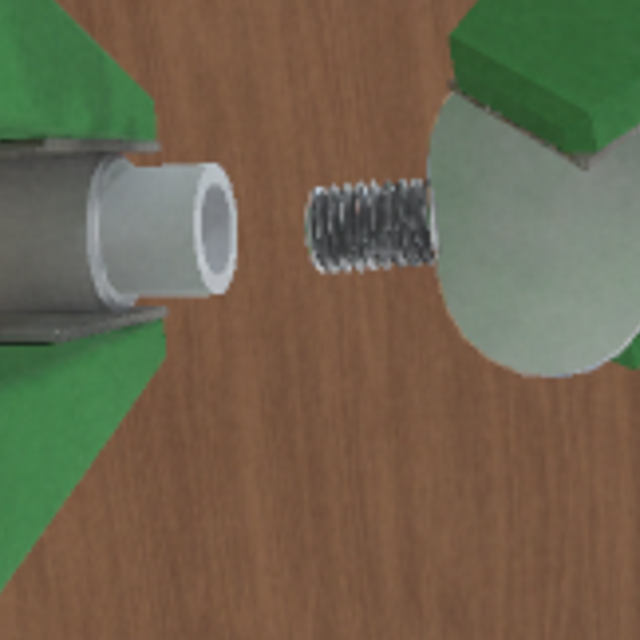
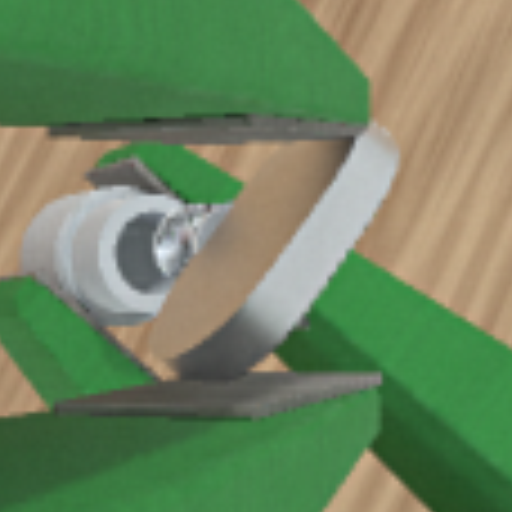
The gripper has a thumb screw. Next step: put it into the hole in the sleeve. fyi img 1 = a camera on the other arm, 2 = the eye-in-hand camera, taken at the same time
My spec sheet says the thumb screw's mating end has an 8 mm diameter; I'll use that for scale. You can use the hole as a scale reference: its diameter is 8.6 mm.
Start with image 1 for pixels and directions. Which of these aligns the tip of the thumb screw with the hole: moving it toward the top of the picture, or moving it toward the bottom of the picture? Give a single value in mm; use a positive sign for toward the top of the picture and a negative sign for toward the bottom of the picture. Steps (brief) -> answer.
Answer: Tip at (316, 230), hole at (216, 229)
Gap along the axis ≈ 9.5 mm
Pushed straight in, it lands at (217, 233)
Its miss has a component of 4.9 px toward the bottom of the picture
Scale that way ≈ 10.92 px/mm
Offset = 4.9 / 10.92 = 0.4 mm
Answer: 0.4
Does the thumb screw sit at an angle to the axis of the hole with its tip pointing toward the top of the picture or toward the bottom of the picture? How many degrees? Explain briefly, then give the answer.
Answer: Tip at (316, 230)
20 mm back along its center line: (534, 212)
If it were straight, that would be at (535, 223)
The difference has a component of 10.7 px toward the top of the picture
At about 11.64 px/mm, that's 10.7 / 11.64 = 0.9 mm
Its rear end leans asin(0.9 / 20) = 3° that way, so its tip points toward the bottom of the picture
Answer: 3° down
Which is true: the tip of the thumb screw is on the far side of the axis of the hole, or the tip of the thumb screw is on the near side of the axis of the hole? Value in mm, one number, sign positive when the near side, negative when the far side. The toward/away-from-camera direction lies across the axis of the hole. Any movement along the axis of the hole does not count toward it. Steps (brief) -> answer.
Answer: Image 1: tip at (316, 230), hole at (216, 229)
Image 2: tip at (189, 245), hole at (154, 253)
Let g be the gap along the axis, d the offset away from image 1's camera, and s the offset downward in image 1
s ≈ 0.4 mm
In image 1 it looks 9.1 mm out along the axis: 0.94 g + 0.33 d = 9.1
In image 2 it looks -0.4 mm across the axis (down is positive): -0.75 d - 0.67 s = -0.4
Solving: g = 9.6 mm, d = 0.2 mm
Answer: -0.2
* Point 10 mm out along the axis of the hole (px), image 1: (321, 225)
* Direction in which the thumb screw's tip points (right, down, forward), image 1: [-0.88, 0.08, 0.46]
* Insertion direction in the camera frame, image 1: [-0.89, 0.03, 0.45]
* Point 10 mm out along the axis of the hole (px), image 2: (190, 249)
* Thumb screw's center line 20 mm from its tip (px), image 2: (269, 246)
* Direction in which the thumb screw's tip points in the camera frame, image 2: [-0.32, 0.01, 0.95]
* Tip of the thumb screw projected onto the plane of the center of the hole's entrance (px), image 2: (155, 248)
